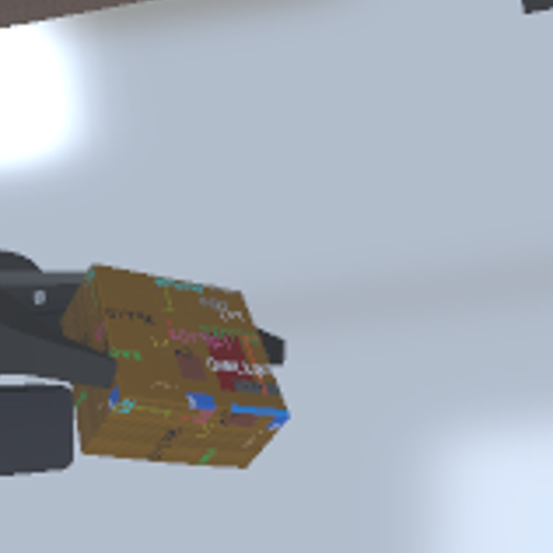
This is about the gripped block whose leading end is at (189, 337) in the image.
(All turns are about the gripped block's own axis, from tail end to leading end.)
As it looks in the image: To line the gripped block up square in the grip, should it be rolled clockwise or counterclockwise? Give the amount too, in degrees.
17° counterclockwise
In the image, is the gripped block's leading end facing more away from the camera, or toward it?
toward
